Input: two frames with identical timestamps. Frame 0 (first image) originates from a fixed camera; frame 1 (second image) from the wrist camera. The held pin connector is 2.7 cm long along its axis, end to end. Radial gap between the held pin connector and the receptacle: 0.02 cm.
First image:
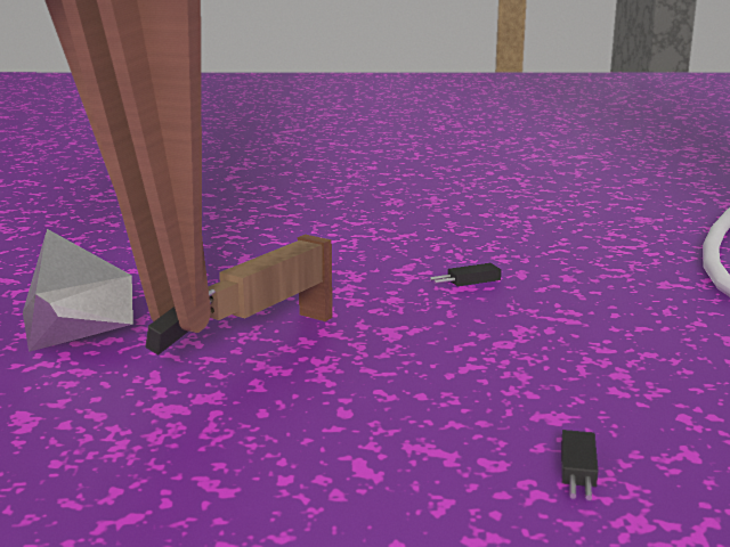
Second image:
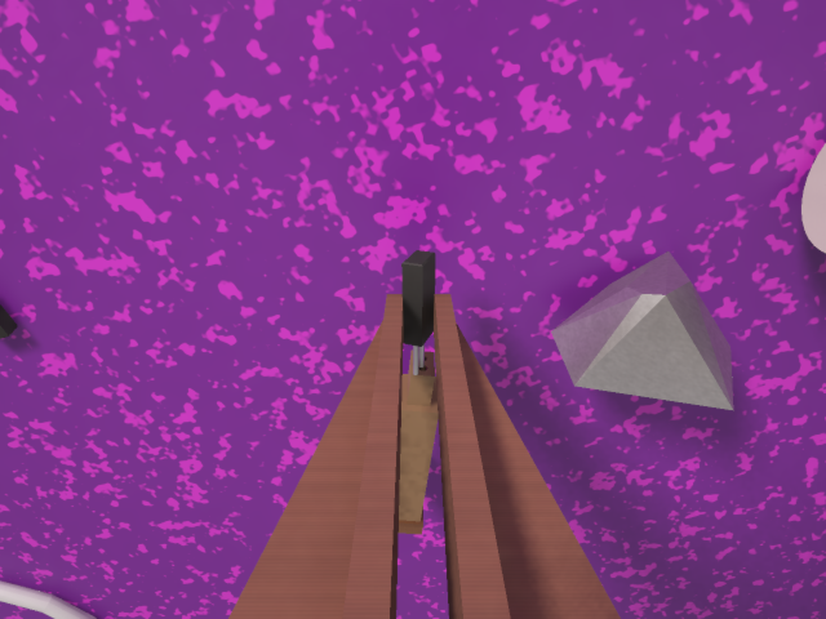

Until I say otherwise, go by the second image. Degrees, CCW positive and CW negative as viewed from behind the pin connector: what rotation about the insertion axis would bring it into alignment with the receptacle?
21.0°
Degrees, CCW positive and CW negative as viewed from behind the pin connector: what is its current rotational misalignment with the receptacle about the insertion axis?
-21.0°
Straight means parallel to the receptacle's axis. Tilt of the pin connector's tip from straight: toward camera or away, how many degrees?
Toward, 8.2°
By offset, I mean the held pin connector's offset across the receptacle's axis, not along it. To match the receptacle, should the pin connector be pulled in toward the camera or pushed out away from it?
Pushed out
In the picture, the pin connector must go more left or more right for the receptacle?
More right
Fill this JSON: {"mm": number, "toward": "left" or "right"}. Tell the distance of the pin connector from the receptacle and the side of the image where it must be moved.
{"mm": 1, "toward": "right"}
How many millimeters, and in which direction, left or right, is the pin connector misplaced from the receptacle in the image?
1 mm, left
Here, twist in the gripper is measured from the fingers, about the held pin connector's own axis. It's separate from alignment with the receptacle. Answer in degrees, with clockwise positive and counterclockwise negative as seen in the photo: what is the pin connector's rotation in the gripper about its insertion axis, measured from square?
+21.0°
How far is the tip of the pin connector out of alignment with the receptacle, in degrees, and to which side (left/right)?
6.7 degrees, right
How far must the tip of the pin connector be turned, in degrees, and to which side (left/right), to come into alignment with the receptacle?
6.7 degrees, left
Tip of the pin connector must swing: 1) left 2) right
1
